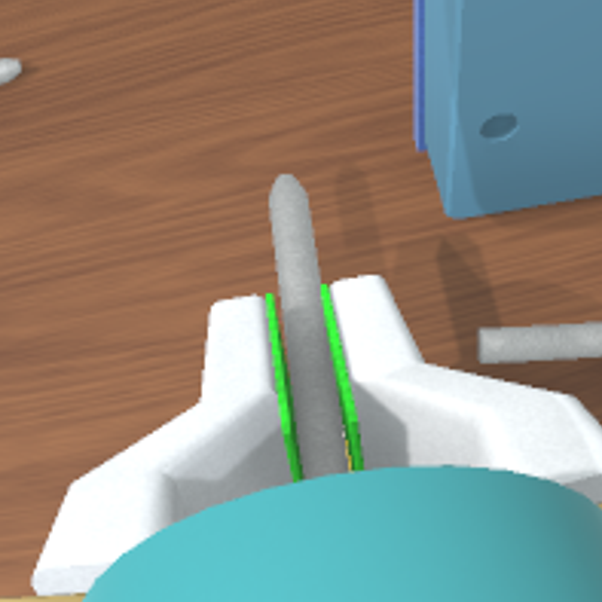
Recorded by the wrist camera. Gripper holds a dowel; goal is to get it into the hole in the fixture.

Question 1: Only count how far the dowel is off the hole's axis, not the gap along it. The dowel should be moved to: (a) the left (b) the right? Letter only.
b
